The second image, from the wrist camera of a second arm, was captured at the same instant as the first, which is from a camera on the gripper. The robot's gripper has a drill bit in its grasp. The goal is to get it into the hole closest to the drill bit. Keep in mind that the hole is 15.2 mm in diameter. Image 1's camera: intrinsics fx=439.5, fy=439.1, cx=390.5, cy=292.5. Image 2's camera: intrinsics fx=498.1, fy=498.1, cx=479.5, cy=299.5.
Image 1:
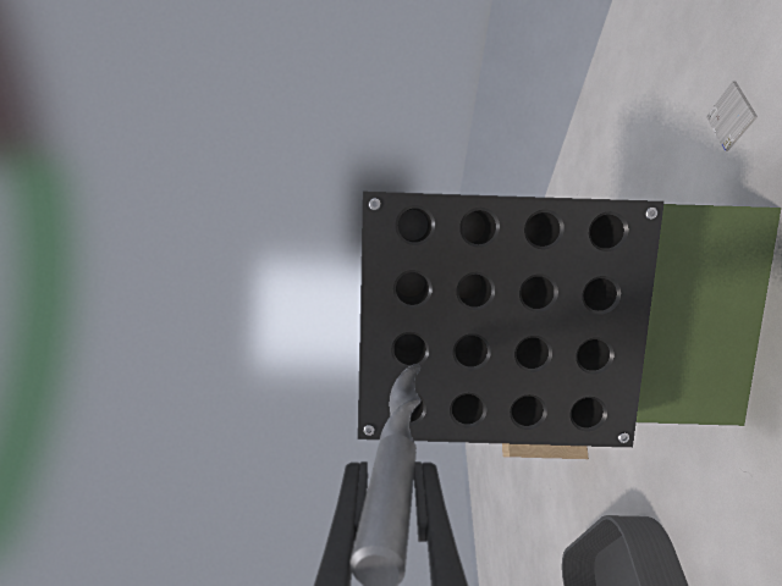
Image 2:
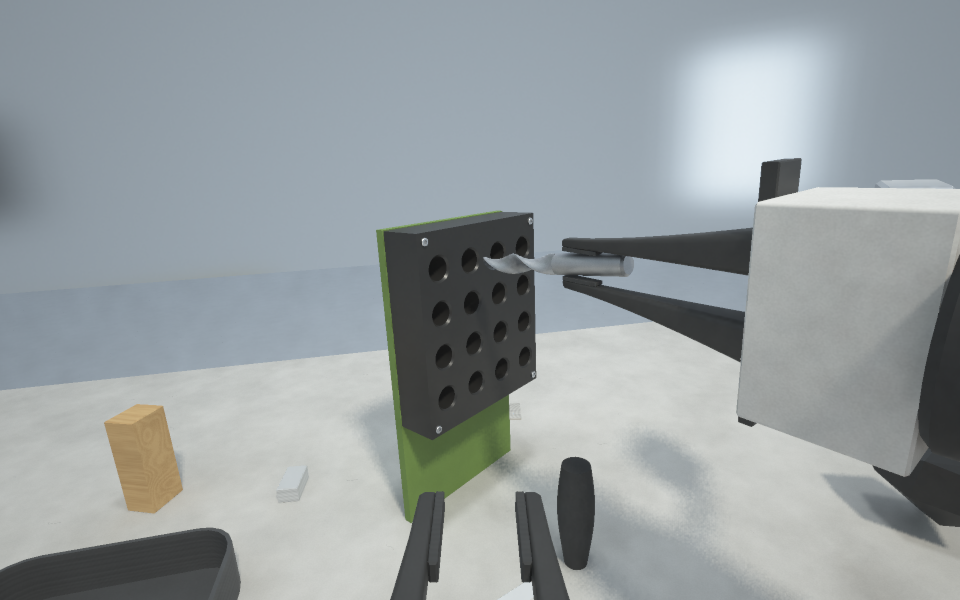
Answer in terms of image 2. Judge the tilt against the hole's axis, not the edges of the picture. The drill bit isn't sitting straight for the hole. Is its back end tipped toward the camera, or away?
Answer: Toward
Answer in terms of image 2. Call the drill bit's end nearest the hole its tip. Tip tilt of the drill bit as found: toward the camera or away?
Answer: As found, the tip is tilted 8° away from the camera.
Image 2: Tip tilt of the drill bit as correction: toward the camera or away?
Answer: As correction, the tip should be tilted 8° toward the camera.
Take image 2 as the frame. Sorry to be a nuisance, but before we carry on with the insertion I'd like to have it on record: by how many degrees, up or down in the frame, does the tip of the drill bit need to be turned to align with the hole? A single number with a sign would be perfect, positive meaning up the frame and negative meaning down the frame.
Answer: +4°
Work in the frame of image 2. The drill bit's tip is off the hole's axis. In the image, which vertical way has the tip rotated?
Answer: Down
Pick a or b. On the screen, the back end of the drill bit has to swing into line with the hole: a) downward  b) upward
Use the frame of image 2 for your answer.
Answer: a
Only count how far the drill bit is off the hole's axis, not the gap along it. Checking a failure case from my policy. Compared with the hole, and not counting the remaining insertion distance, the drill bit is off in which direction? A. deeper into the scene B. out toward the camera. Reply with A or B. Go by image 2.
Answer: B
